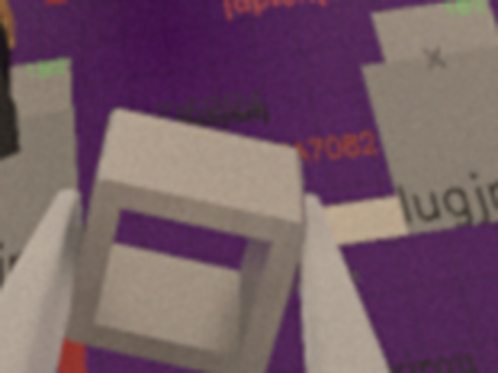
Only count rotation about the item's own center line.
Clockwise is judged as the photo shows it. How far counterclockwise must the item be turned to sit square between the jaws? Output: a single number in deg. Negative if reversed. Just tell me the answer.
14
